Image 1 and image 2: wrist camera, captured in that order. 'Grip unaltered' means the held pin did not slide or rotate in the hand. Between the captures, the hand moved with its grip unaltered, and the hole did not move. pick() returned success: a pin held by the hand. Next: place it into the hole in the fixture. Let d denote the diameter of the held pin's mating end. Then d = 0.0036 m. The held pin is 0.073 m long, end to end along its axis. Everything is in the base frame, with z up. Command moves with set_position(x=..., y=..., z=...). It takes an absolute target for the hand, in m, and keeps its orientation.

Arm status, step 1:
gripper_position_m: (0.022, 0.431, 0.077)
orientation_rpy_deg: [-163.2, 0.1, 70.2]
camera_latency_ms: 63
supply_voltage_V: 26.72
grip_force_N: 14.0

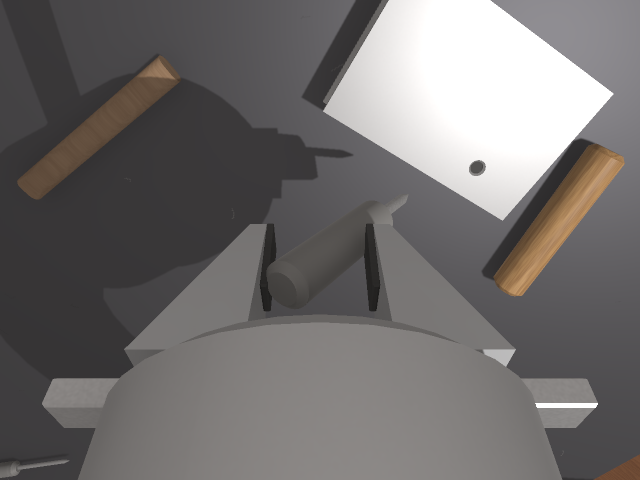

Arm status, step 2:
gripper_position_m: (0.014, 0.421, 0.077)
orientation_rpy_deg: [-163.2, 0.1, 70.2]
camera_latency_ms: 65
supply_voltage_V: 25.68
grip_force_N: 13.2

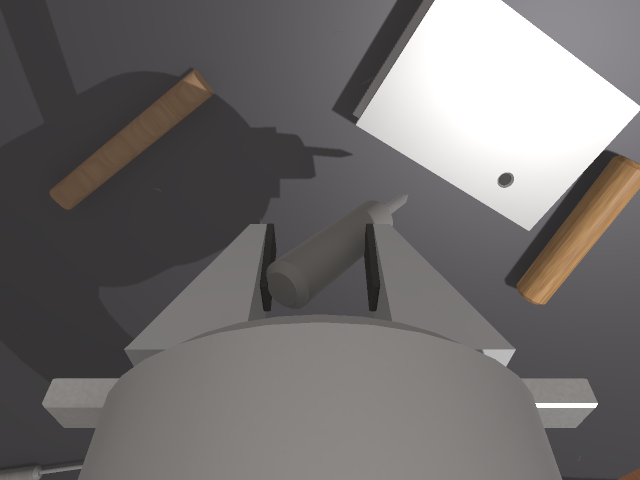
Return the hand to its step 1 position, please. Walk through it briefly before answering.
Now at (0.014, 0.421, 0.077)
Move by (0.008, 0.010, 0.000)
x: 0.014 + 0.008 = 0.022
y: 0.421 + 0.010 = 0.431
z: 0.077 + 0.000 = 0.077
Answer: set_position(x=0.022, y=0.431, z=0.077)
